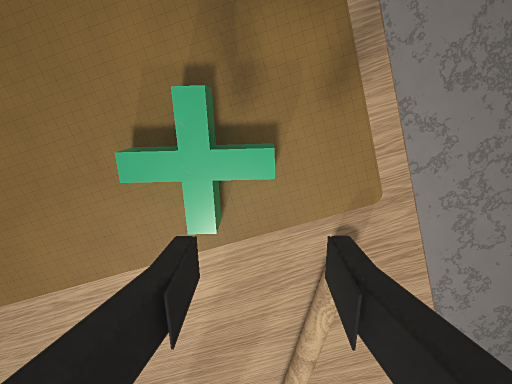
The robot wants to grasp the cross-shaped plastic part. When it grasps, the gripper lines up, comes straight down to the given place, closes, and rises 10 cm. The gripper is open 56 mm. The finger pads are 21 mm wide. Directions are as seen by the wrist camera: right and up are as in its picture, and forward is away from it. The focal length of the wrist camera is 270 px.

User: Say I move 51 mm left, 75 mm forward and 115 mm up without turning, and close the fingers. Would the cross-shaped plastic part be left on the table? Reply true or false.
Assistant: true
